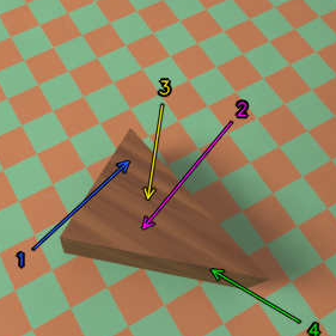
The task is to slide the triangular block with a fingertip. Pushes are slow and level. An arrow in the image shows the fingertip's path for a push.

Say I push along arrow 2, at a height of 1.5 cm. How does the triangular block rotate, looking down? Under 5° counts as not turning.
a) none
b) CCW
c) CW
a
